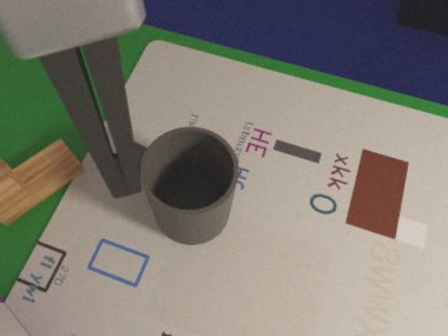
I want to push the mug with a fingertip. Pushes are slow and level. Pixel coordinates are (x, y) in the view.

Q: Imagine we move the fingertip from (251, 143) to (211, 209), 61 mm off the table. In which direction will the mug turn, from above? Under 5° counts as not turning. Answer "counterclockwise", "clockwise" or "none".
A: clockwise

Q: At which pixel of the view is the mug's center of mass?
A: (184, 190)
